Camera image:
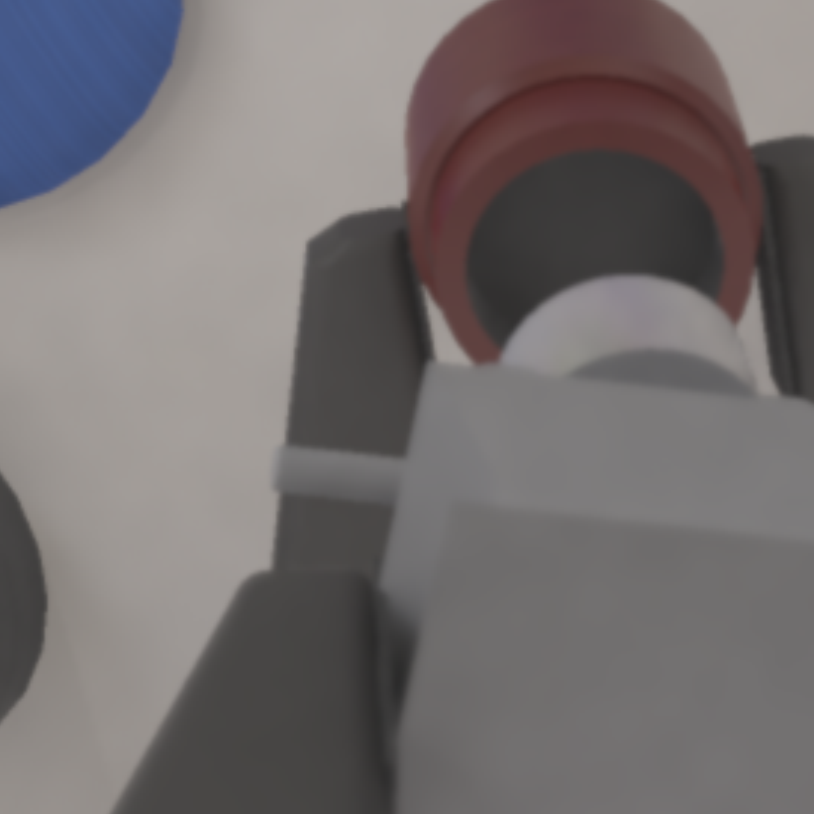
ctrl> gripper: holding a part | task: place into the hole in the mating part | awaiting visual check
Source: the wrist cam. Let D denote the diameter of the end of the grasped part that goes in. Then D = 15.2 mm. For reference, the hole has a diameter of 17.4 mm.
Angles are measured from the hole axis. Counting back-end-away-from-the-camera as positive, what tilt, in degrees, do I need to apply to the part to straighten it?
-5 degrees

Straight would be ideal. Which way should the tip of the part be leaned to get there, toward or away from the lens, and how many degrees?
Away from the lens, 5°

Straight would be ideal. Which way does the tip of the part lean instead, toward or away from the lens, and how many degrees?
Toward the lens, 5°

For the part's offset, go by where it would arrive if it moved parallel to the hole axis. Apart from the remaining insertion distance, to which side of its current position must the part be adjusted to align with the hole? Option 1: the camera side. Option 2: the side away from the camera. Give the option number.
2

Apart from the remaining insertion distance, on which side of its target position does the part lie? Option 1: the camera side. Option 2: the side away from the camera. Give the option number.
1

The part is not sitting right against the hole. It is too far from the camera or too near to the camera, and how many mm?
Too near to the camera, by 3.1 mm.

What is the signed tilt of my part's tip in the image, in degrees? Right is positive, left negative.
-2°

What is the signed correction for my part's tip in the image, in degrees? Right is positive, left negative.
2°
